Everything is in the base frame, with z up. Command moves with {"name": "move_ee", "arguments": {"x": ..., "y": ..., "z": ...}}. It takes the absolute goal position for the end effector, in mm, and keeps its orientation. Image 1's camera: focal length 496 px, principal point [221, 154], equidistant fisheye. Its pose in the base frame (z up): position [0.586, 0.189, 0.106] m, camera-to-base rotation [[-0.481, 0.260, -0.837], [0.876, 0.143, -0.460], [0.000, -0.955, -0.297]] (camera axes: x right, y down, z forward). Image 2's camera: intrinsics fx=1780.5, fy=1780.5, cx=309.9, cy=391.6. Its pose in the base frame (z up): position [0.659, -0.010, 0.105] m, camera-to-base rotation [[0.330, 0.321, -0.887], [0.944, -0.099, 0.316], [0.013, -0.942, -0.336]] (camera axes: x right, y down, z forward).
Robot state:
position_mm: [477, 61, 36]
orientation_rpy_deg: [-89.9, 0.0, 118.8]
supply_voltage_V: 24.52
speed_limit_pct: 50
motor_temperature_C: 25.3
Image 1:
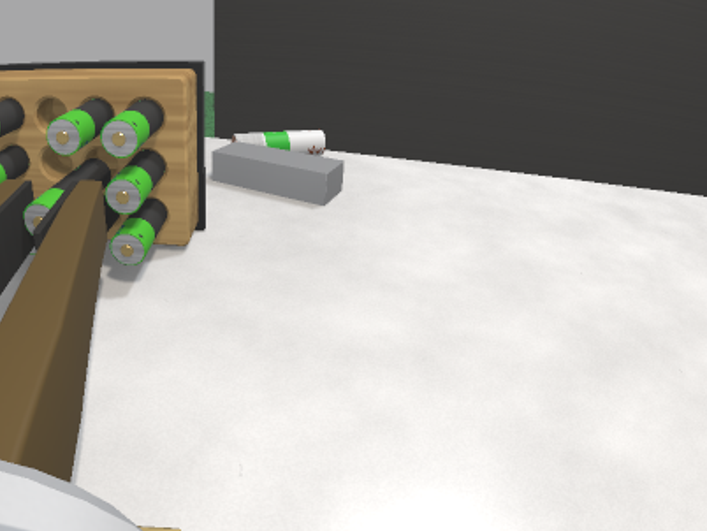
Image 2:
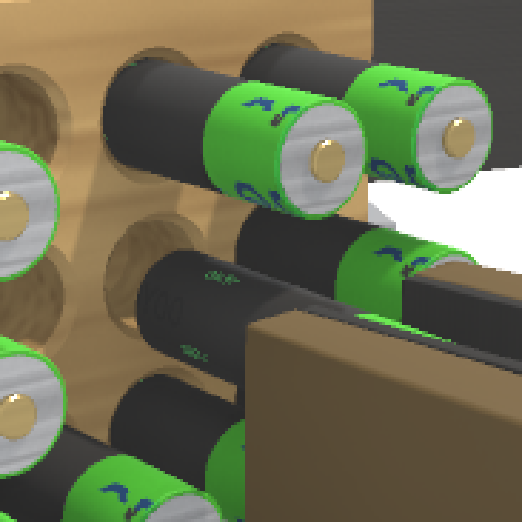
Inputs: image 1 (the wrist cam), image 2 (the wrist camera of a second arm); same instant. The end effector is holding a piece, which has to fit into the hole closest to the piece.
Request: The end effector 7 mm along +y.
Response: {"name": "move_ee", "arguments": {"x": 477, "y": 68, "z": 36}}

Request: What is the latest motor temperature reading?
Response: 25.3 C

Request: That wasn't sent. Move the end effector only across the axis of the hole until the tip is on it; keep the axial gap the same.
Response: {"name": "move_ee", "arguments": {"x": 477, "y": 61, "z": 38}}
